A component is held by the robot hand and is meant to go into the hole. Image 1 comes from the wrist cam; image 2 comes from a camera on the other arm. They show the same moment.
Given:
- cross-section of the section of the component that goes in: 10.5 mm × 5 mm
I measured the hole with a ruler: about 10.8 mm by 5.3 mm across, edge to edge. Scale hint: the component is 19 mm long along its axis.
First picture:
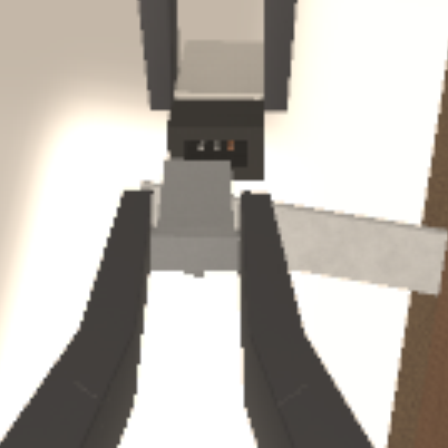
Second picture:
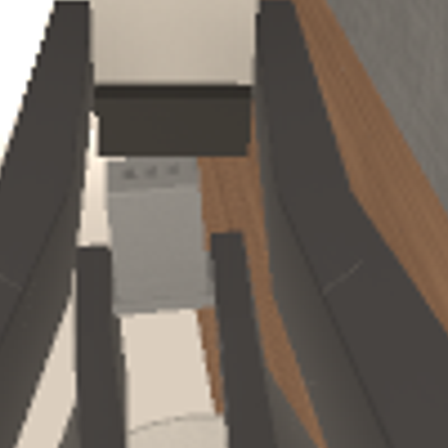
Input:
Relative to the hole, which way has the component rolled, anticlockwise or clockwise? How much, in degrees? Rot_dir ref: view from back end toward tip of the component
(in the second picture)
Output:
3° clockwise

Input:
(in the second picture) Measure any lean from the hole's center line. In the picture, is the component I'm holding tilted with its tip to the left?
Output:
Yes

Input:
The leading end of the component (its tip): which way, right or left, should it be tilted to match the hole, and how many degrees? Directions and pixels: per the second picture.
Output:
Right, 4°

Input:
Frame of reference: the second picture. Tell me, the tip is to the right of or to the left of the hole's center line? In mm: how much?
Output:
2 mm left

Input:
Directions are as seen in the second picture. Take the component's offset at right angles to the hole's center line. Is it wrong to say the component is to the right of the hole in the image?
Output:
Yes
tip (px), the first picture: (197, 172)
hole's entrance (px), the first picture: (215, 153)
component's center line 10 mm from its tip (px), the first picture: (196, 211)
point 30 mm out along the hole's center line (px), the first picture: (200, 289)
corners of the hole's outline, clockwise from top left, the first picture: (183, 139), (247, 140), (247, 167), (184, 166)
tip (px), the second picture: (151, 172)
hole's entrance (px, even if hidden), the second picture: (173, 113)
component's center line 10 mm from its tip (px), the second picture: (158, 234)
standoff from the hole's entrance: 7 mm
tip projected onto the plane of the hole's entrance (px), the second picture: (151, 126)
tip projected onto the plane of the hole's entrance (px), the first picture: (201, 145)
